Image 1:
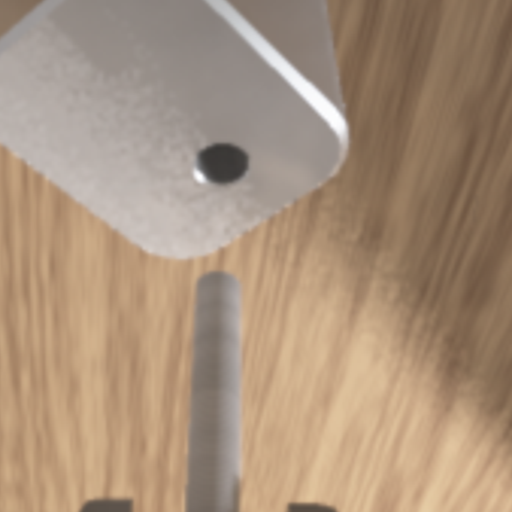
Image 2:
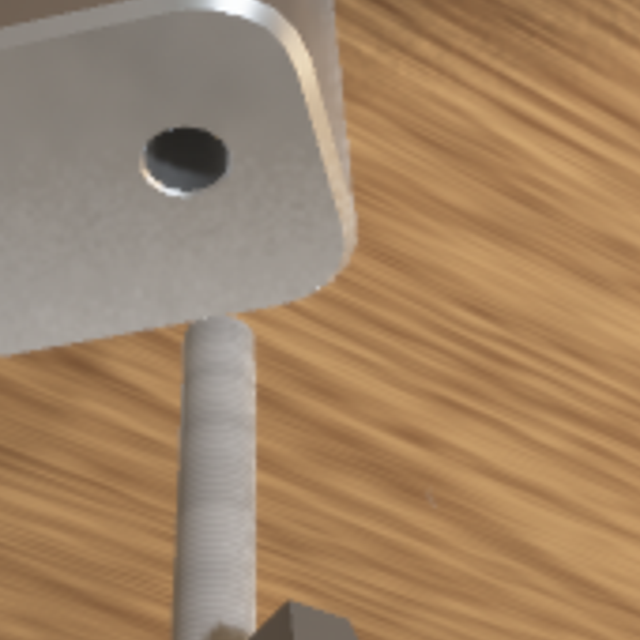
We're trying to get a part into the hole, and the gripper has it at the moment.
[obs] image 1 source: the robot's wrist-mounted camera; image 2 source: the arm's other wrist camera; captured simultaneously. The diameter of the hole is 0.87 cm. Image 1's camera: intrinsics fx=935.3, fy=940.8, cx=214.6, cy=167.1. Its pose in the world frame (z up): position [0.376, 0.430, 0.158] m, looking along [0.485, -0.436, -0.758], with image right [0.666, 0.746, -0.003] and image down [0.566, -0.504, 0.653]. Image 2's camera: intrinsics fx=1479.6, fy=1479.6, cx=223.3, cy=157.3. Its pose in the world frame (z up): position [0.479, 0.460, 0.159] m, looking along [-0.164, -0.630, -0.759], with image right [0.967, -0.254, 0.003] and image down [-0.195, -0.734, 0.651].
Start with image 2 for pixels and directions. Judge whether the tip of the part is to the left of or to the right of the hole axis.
right
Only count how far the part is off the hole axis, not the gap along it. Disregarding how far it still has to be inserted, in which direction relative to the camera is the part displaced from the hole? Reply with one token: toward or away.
away
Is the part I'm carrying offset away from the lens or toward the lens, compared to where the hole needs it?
It's offset away from the lens.
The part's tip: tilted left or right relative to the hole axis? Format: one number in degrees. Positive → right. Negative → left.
+1
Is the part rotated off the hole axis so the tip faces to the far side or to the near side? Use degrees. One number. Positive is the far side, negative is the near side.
-1
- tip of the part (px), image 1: (218, 284)
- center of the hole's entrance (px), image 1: (222, 165)
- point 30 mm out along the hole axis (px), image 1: (222, 309)
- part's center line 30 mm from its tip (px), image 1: (213, 467)
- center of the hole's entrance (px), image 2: (186, 162)
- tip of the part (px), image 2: (219, 336)
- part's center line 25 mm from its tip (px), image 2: (214, 572)
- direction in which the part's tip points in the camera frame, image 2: [0.01, -0.66, 0.75]
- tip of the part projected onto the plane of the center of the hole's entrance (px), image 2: (219, 180)
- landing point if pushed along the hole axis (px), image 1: (218, 184)
